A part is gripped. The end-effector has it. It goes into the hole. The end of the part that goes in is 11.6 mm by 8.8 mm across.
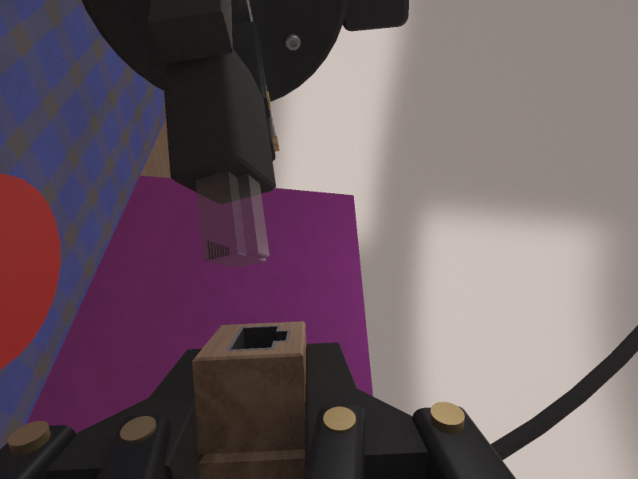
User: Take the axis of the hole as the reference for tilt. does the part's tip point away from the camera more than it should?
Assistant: no
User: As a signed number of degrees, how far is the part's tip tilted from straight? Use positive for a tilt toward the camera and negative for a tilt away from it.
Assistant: +19°
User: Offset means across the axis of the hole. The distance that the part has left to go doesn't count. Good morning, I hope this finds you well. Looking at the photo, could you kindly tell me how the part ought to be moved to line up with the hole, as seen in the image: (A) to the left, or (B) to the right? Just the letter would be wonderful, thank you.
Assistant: B
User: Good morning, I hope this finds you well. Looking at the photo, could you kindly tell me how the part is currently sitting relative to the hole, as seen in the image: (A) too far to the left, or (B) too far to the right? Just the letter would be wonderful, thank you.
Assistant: A
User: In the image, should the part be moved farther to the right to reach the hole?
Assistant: Yes
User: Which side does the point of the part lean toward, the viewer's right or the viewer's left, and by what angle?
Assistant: The viewer's right, 3°
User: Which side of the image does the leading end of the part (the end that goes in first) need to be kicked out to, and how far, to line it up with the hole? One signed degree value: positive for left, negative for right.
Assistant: 3°
